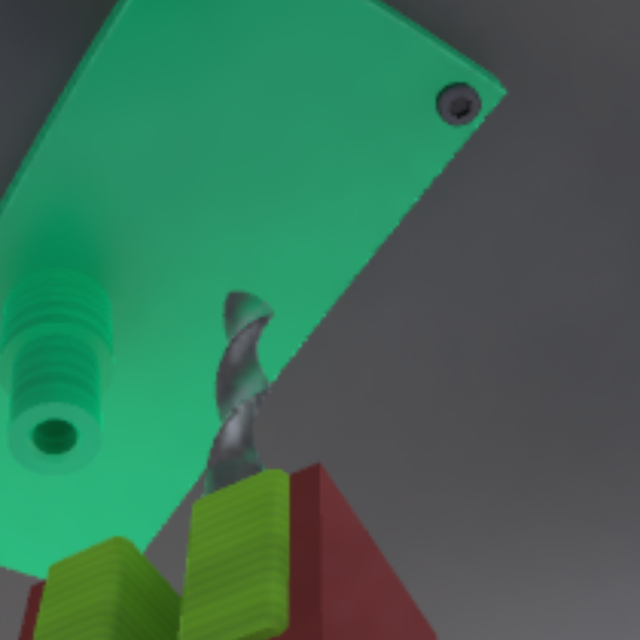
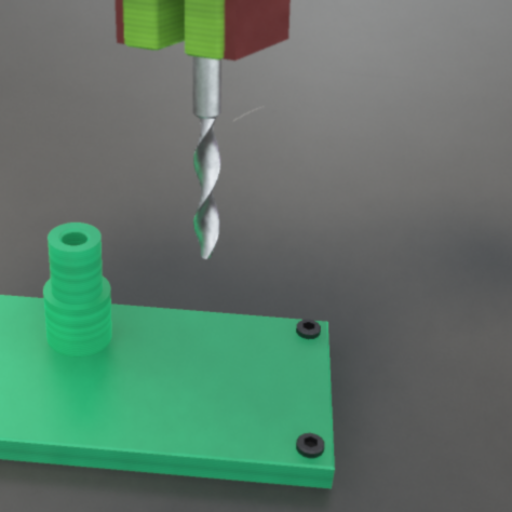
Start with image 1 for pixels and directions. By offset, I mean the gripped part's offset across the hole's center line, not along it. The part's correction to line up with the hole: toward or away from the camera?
Away
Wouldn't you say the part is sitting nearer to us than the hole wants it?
Yes
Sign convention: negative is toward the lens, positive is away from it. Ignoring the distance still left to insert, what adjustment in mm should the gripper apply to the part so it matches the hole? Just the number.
22
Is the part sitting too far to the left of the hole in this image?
No
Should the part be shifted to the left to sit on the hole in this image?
Yes
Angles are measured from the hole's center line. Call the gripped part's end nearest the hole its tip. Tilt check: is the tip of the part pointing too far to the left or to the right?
right
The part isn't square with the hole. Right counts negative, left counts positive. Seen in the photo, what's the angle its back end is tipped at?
9°
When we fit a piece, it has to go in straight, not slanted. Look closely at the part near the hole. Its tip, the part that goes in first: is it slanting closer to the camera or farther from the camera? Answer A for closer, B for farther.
B
